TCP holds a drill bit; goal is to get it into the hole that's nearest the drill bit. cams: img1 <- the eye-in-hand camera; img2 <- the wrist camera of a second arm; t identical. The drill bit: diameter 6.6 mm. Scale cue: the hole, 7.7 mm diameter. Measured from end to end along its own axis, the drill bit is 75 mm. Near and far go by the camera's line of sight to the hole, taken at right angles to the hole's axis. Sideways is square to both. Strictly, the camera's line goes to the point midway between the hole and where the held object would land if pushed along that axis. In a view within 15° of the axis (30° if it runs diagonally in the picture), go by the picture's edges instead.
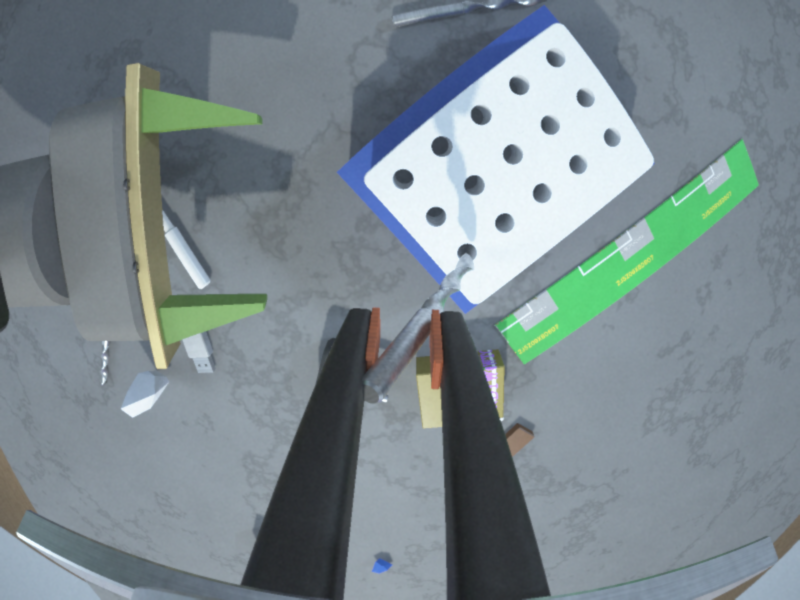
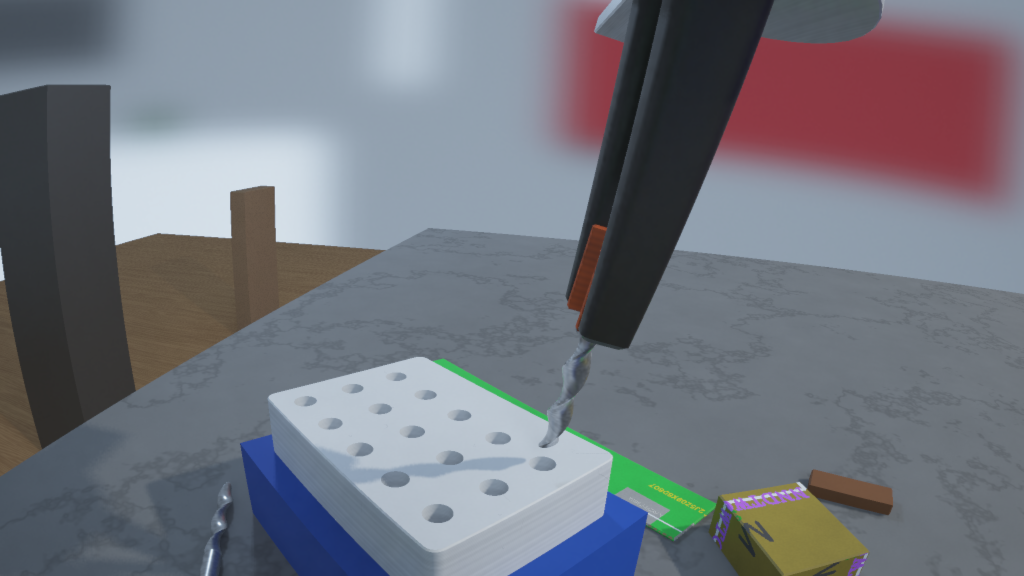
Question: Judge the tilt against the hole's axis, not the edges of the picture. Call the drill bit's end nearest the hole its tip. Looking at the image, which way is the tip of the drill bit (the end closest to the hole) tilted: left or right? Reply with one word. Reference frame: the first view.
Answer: right
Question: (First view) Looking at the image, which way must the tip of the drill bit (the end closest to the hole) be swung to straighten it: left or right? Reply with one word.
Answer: left
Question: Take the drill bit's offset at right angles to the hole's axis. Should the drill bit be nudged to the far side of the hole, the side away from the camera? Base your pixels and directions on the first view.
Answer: No
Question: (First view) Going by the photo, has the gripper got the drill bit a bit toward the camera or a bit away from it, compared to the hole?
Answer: A bit away from the camera, 1.0 mm.
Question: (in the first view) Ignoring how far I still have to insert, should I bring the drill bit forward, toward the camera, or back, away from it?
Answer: I should bring it forward.
